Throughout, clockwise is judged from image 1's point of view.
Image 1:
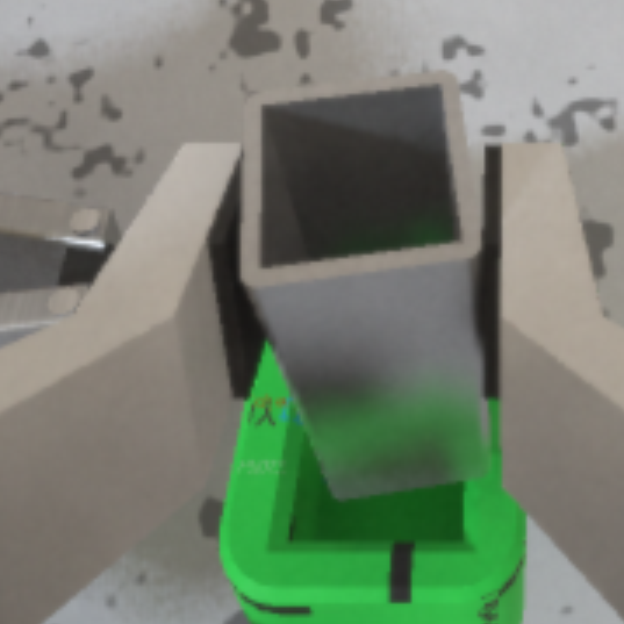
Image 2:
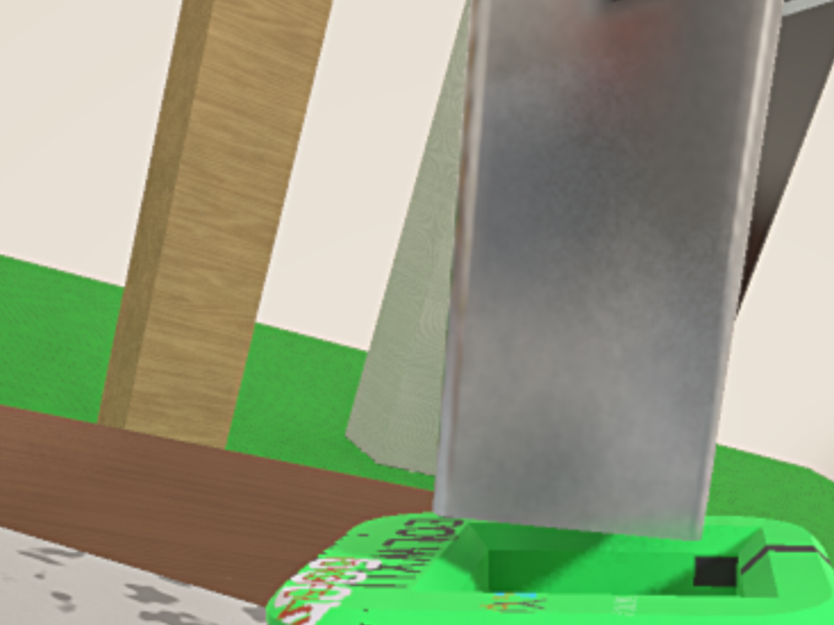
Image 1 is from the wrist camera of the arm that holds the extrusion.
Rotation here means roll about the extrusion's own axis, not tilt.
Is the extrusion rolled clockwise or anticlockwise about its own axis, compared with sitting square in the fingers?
anticlockwise
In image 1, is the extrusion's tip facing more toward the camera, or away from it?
away
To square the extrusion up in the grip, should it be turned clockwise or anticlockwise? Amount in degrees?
clockwise, 9 degrees
